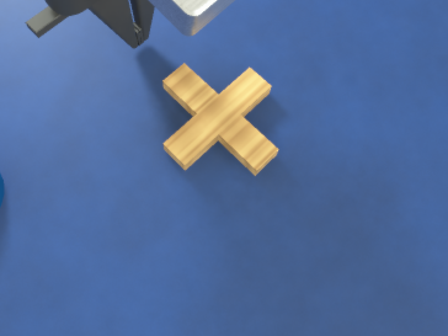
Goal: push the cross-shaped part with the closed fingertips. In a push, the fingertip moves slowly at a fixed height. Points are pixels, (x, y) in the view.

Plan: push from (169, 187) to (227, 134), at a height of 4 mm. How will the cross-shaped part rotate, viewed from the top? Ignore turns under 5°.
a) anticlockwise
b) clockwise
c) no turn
a
